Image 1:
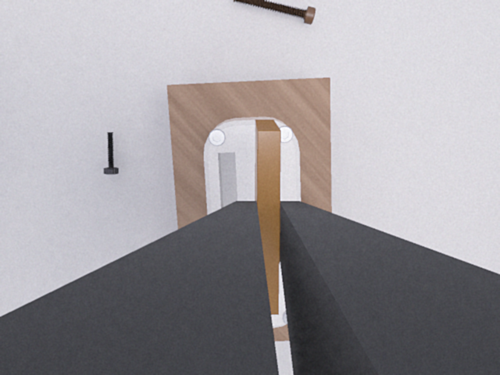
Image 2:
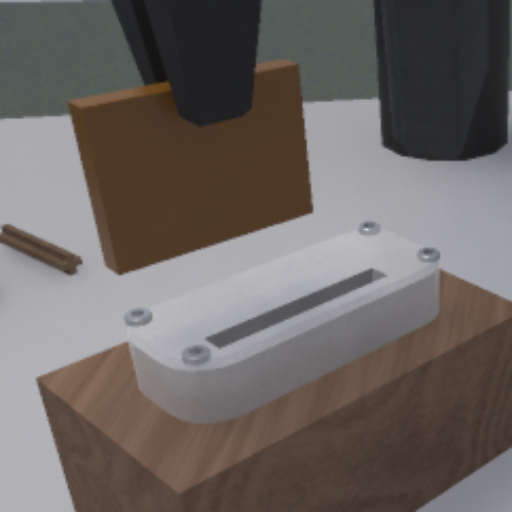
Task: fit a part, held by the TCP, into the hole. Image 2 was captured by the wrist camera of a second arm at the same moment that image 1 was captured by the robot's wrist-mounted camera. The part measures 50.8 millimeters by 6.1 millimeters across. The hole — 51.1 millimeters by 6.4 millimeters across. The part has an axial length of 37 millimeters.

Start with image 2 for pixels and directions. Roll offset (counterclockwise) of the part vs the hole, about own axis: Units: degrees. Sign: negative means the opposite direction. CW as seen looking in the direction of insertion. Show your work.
Across its leading end, its midline runs from (112, 271) to (306, 209)
Matched to the hole, that would run from (114, 273) to (303, 208)
So it's rolled about 3° clockwise
=> -3
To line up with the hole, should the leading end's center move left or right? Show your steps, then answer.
Leading end at (216, 238), hole at (301, 305)
Gap along the axis ≈ 18.1 mm
Pushed straight in, it lands at (226, 305)
Its miss has a component of 74.4 px left
Scale that way ≈ 4.2 px/mm
Offset = 74.4 / 4.2 = 17.7 mm
=> Right
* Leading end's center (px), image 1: (263, 195)
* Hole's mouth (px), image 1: (230, 219)
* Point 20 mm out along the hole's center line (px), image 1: (228, 235)
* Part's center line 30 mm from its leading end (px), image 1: (267, 219)
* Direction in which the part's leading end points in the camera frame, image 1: [-0.01, -0.21, 0.98]
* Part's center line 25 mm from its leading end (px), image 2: (199, 135)
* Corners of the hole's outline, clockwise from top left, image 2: (203, 338), (372, 267), (388, 275), (219, 348)
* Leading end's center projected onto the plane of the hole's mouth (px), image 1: (262, 184)
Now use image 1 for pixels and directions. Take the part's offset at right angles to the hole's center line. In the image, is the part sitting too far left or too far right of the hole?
Right
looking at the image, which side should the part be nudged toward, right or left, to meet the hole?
left
